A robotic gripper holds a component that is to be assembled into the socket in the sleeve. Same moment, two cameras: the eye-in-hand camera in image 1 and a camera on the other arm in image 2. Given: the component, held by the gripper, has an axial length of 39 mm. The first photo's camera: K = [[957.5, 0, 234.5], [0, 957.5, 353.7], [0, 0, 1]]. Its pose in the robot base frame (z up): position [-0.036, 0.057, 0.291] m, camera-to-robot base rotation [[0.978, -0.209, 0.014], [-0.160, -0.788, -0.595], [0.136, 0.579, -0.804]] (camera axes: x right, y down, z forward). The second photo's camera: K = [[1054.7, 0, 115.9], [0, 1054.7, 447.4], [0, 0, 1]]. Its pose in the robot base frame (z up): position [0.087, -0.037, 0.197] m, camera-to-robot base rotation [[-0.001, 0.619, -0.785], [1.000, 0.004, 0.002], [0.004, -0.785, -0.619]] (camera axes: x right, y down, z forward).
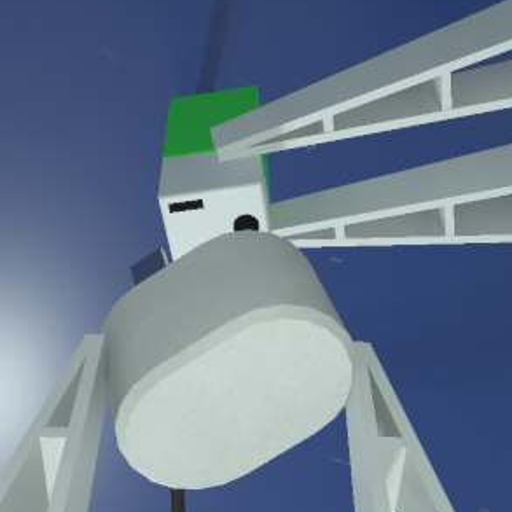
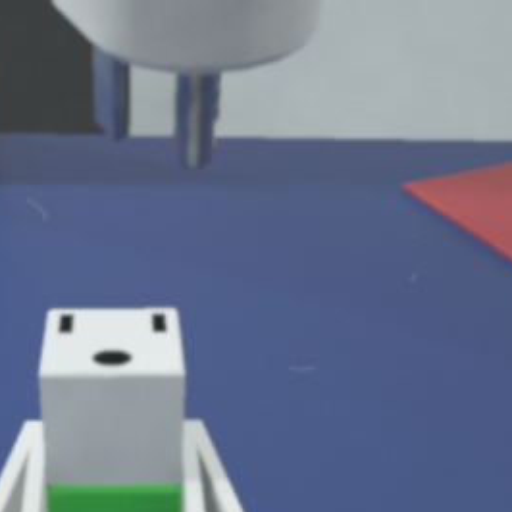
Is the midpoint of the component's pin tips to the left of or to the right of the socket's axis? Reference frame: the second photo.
Right
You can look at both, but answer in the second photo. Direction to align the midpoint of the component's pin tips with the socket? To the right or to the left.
Left
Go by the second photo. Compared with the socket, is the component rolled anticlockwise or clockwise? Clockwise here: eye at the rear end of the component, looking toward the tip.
Anticlockwise
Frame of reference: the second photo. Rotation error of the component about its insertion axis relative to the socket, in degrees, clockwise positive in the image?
-21
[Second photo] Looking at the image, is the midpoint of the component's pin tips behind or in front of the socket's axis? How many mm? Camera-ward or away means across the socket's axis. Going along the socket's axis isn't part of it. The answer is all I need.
3 mm behind
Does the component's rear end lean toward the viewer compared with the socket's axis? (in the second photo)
Yes
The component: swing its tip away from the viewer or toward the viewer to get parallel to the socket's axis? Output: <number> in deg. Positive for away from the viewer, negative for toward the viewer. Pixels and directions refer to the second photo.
-12
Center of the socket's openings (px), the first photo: (217,230)
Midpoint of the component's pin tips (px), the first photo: (191,268)
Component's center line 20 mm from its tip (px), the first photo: (213,332)
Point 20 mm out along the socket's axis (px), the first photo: (215,285)
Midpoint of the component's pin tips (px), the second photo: (173,140)
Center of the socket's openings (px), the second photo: (112,338)
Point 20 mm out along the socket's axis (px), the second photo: (110,189)
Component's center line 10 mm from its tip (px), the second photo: (175,60)
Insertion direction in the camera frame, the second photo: [0.01, 0.86, 0.50]
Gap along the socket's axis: 25 mm
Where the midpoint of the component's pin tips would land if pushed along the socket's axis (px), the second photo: (170,329)
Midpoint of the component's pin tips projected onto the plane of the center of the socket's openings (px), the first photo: (196,198)
